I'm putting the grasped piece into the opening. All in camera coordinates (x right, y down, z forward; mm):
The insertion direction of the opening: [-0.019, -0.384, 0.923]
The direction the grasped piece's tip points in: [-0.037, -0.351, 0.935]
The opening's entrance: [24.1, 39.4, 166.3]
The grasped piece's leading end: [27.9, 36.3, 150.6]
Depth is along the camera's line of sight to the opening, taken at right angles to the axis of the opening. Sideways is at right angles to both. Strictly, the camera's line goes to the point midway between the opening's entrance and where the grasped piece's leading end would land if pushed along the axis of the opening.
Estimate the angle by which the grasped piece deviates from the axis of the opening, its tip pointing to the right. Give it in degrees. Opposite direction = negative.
-2
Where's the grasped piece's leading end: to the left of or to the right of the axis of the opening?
Right
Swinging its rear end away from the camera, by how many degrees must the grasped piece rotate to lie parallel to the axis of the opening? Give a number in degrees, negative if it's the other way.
2
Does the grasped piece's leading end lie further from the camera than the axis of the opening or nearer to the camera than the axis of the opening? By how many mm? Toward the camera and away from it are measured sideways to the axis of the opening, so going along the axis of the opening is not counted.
7.5 mm nearer
